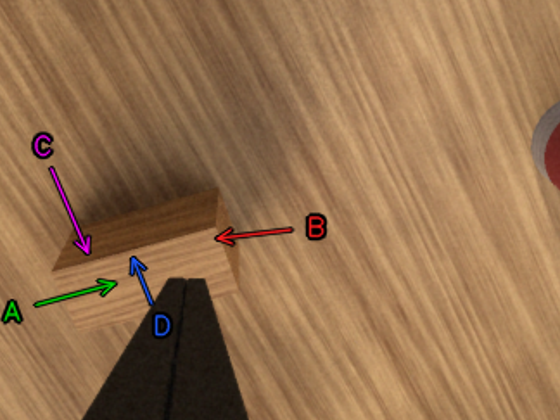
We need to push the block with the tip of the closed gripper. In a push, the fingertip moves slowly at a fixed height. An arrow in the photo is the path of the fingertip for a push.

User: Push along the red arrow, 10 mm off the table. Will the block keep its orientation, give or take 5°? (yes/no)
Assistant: yes
